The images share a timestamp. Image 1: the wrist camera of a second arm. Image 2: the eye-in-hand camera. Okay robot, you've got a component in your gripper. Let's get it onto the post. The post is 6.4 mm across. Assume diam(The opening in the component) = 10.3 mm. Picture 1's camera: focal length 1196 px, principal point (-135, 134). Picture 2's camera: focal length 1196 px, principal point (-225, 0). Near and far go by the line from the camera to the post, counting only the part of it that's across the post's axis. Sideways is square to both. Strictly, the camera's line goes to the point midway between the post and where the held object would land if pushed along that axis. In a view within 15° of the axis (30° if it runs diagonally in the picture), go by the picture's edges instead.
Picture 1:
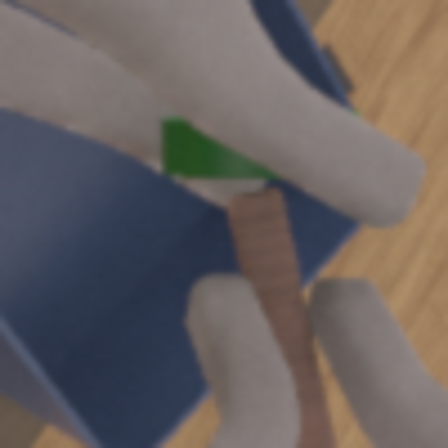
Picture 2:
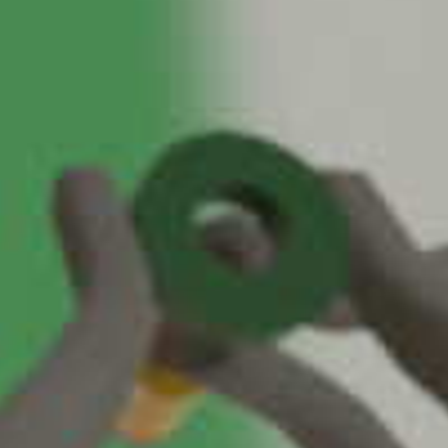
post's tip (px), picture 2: (218, 264)
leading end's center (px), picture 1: (260, 170)
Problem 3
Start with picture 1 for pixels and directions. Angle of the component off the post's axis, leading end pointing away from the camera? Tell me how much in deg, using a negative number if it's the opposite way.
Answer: 7
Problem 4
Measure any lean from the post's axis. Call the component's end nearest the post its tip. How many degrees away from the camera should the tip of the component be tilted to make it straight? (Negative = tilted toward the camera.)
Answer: -7°
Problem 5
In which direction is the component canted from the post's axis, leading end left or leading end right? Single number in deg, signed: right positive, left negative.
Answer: -9
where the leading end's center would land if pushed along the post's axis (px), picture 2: (221, 252)
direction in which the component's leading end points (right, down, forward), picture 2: [0.01, 0.51, 0.86]
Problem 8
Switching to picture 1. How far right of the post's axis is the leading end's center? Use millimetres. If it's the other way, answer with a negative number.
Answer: 1.4
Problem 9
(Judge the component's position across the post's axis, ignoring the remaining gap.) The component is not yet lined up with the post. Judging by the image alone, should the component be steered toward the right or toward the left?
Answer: Toward the left
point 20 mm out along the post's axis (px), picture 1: (217, 31)
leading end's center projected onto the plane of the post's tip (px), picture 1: (264, 189)
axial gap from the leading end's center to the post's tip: 2.4 mm
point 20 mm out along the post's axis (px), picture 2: (245, 214)
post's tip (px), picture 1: (252, 192)
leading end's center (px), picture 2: (224, 246)
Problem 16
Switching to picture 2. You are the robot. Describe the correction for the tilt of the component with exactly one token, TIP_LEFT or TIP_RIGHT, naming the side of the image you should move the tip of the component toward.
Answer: TIP_RIGHT
